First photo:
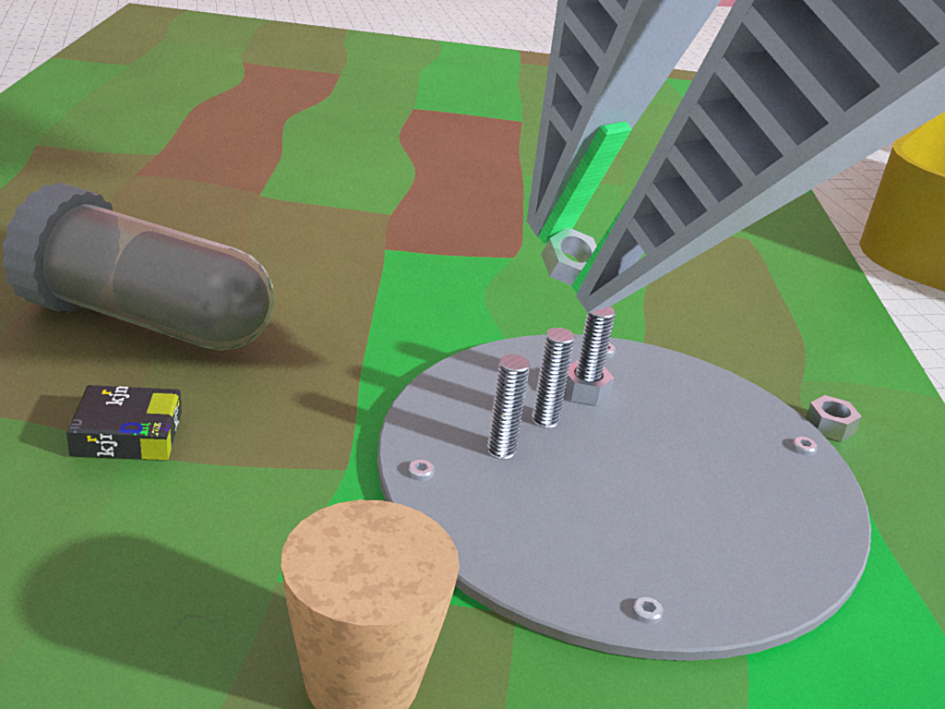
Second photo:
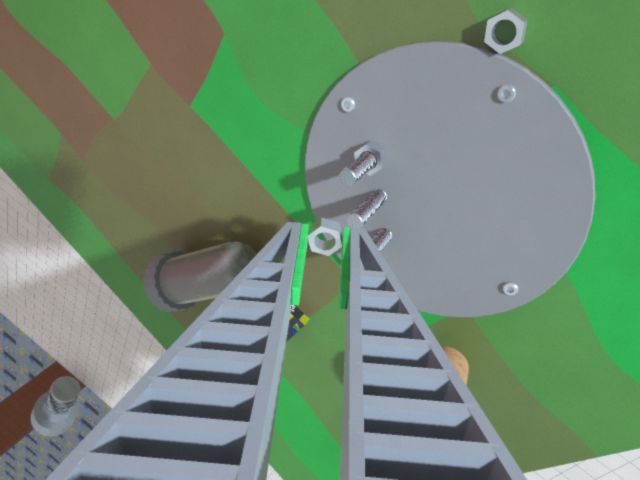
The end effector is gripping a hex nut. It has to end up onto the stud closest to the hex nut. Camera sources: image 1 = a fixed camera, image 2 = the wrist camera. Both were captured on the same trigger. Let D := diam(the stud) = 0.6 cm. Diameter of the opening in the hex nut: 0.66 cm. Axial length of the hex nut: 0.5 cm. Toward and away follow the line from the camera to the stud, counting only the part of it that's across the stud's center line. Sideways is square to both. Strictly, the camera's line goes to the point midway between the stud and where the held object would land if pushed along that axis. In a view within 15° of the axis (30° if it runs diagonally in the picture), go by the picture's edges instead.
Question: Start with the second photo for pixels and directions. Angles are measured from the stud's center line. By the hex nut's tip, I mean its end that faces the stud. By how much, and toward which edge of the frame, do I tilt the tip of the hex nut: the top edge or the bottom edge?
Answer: 21.9° toward the bottom edge
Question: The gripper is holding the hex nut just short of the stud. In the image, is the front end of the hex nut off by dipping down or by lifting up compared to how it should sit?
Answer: up
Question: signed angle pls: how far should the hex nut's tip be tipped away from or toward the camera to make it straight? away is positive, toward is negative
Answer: -12.6°
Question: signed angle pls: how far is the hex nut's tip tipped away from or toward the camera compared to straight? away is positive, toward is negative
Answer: +12.6°
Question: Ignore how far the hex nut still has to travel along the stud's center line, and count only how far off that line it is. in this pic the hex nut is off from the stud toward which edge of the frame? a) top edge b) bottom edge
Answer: a
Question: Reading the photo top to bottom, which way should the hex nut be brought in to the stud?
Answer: Toward the bottom
